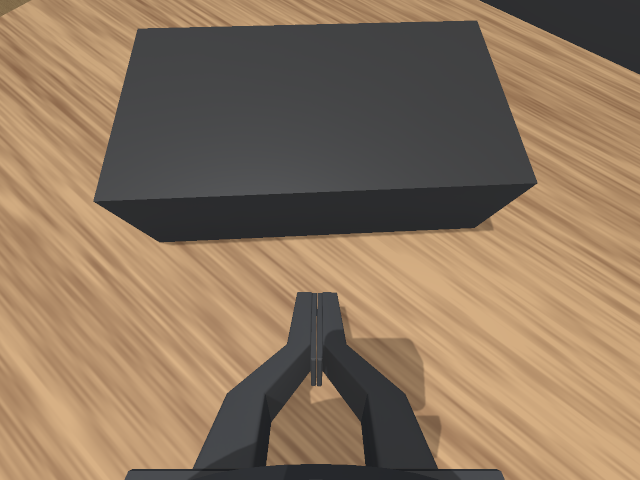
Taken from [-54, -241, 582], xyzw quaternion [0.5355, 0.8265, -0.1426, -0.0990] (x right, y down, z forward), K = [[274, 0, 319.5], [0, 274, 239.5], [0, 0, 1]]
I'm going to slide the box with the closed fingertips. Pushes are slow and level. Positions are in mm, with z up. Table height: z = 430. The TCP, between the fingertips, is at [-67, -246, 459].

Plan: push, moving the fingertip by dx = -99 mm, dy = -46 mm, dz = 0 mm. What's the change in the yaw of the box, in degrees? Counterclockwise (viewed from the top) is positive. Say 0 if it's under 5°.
0

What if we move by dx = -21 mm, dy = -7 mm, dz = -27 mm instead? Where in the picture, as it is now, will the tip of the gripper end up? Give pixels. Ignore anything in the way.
[320, 270]
